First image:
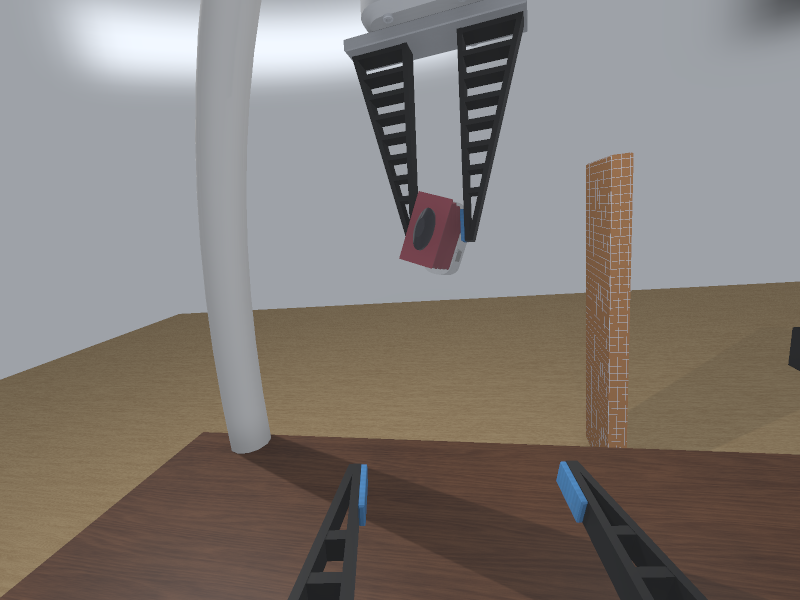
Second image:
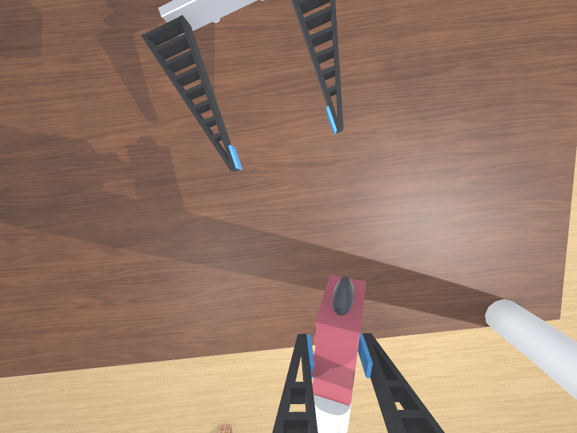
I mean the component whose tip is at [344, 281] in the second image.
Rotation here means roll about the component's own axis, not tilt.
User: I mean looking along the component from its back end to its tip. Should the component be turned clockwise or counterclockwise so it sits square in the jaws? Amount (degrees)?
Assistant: 20° clockwise

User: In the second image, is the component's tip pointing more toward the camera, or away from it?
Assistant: toward

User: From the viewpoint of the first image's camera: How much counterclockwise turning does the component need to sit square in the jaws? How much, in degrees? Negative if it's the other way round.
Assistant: +20
